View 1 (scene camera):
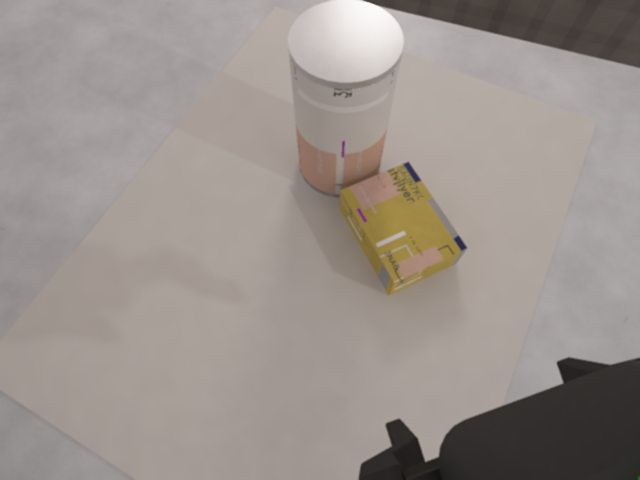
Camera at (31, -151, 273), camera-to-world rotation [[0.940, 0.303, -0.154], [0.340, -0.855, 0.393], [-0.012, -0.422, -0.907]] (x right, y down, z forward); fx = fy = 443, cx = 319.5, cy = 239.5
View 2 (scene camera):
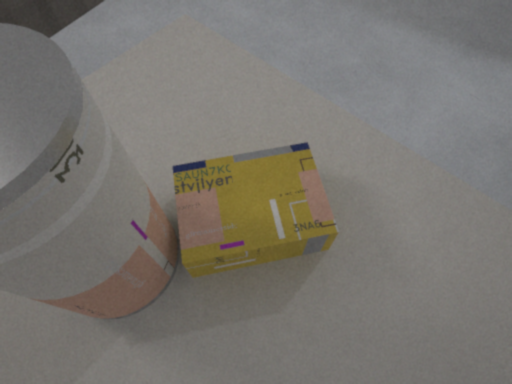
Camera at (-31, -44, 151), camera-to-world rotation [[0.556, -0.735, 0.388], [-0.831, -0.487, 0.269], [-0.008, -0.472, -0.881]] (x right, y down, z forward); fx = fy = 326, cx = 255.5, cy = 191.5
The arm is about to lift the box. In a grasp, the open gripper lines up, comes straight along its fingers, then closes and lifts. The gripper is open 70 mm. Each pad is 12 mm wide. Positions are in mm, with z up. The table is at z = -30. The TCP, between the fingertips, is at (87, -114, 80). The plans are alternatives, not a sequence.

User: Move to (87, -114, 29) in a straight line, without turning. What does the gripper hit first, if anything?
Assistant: Nothing

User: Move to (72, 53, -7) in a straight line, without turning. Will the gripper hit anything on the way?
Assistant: Yes.

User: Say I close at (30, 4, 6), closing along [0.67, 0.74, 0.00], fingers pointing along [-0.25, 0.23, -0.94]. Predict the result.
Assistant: The fingers miss it, and close on air.

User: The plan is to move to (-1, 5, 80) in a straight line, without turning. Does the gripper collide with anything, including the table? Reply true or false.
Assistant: false

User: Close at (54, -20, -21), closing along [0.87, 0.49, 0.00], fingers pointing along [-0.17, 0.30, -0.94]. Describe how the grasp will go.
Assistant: It's held firmly, and lifts cleanly.

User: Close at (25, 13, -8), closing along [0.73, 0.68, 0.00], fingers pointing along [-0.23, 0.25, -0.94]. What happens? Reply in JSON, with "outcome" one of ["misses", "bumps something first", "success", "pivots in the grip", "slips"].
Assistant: {"outcome": "success"}

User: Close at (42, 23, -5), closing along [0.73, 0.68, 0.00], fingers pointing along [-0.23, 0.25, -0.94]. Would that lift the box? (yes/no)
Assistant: no

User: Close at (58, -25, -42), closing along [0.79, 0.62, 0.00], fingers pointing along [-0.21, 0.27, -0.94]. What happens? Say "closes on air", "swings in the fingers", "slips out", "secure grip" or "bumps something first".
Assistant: bumps something first

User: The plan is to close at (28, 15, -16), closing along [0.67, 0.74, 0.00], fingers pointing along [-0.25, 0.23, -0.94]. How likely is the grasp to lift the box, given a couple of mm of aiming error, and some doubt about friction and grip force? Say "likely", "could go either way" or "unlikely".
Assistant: could go either way
